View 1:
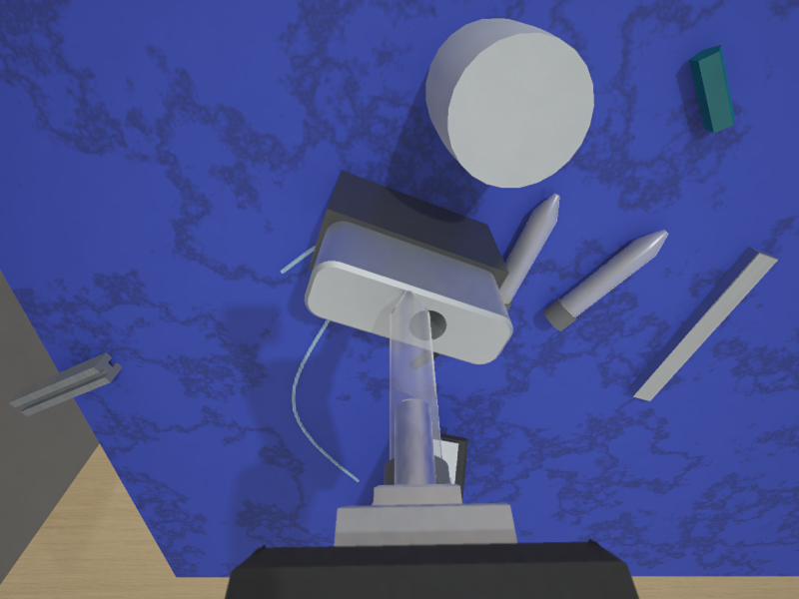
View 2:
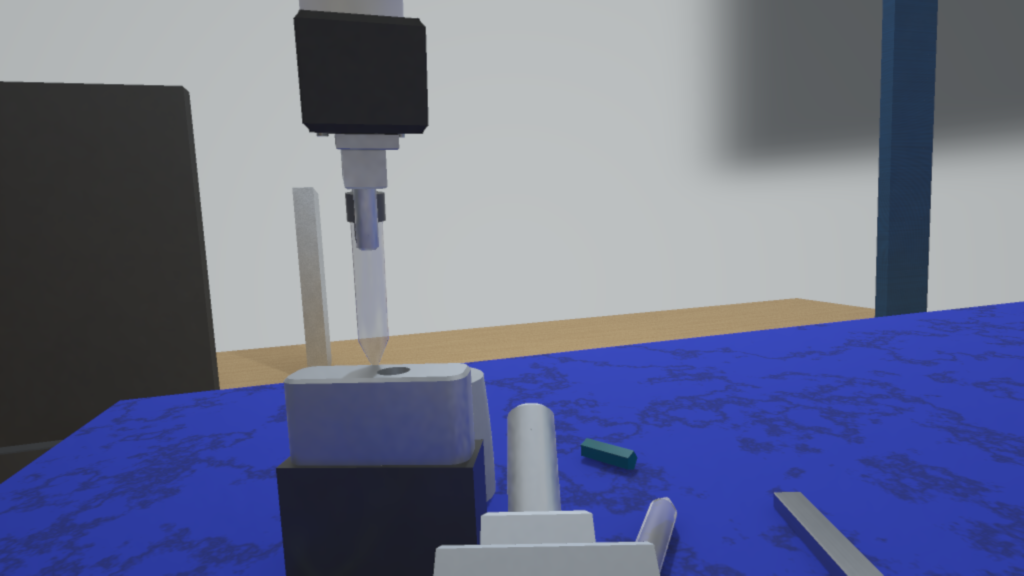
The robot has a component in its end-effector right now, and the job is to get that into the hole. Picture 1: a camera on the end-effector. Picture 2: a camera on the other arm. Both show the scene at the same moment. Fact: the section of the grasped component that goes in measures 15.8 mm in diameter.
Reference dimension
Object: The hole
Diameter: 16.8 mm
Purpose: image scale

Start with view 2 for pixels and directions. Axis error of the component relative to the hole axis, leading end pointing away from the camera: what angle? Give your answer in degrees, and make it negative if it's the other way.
10

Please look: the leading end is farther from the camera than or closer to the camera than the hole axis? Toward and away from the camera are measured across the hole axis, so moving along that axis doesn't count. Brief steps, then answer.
View 2: leading end at (375, 364), hole at (393, 370)
View 1: leading end at (408, 293), hole at (427, 325)
Let g be the gap along the axis, d the offset away from view 2's camera, and s the offset to the right in view 2
s ≈ -9.2 mm
In view 2 it looks 4.4 mm out along the axis: 0.97 g + 0.24 d = 4.4
In view 1 it looks -14.3 mm out along the axis: 0.59 g - 0.8 d + 0.12 s = -14.3
Solving: g = 0.4 mm, d = 16.8 mm
So: farther

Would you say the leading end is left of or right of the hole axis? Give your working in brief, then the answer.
Leading end at (375, 364), hole at (393, 370)
Gap along the axis ≈ 0.5 mm
Pushed straight in, it lands at (375, 365)
Its miss has a component of 18.1 px left
Scale that way ≈ 1.97 px/mm
Offset = 18.1 / 1.97 = 9.2 mm
So: left

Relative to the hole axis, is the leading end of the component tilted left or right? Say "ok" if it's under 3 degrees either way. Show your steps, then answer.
Leading end at (375, 364)
50 mm back along its center line: (369, 273)
If it were straight, that would be at (368, 271)
The difference has a component of 1.5 px right
At about 1.99 px/mm, that's 1.5 / 1.99 = 0.8 mm
Its rear end leans asin(0.8 / 50) = 1° that way, so its leading end points left
So: ok
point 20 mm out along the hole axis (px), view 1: (430, 354)
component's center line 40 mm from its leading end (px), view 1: (412, 368)
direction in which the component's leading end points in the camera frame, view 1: [-0.01, -0.68, 0.73]
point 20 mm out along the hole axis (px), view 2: (390, 332)
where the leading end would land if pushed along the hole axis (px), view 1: (408, 292)
